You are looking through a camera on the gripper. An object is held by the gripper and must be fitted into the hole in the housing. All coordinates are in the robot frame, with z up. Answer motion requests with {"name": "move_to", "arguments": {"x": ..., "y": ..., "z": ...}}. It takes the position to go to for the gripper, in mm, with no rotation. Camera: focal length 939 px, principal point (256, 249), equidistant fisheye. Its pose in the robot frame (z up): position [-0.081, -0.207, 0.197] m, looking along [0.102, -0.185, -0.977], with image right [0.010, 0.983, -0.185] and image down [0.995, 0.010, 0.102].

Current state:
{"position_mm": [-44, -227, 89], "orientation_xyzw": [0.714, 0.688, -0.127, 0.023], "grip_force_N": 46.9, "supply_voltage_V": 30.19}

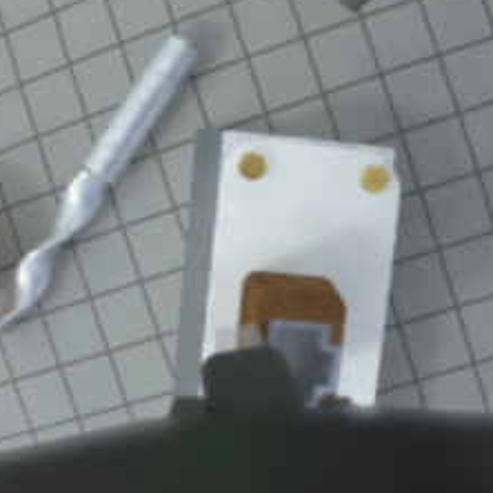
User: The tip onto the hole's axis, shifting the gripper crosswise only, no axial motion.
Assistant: {"name": "move_to", "arguments": {"x": -43, "y": -219, "z": 87}}

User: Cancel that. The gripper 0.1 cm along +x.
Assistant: {"name": "move_to", "arguments": {"x": -43, "y": -227, "z": 89}}
